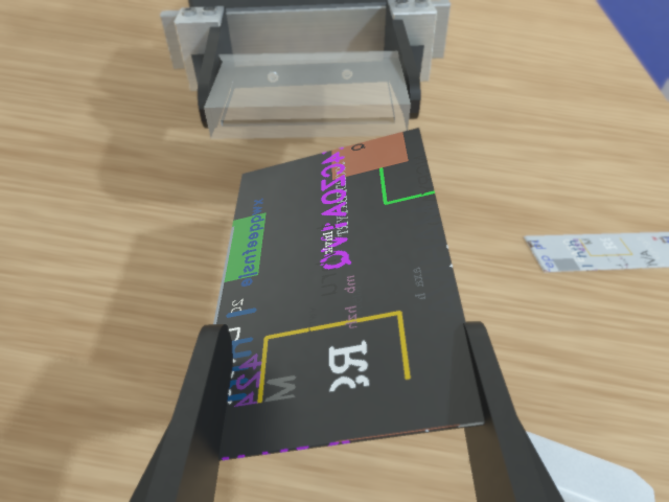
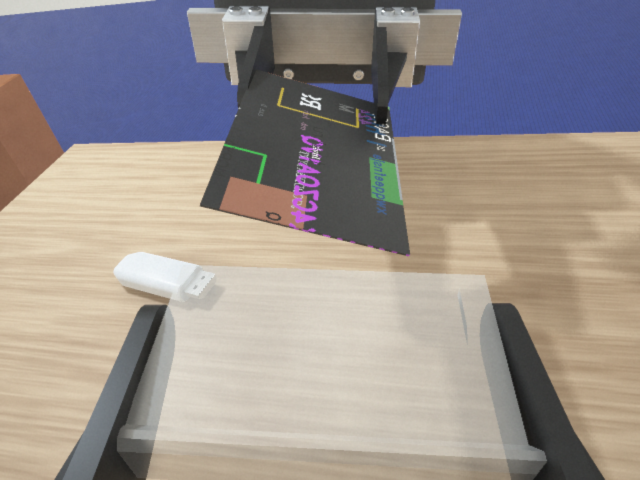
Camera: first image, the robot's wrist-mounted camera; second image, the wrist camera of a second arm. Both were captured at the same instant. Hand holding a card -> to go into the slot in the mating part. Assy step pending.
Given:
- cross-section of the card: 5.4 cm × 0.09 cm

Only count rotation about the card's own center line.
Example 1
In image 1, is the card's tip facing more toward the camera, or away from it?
Away
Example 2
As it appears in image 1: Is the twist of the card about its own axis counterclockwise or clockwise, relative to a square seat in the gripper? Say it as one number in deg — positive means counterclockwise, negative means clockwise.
+15.8
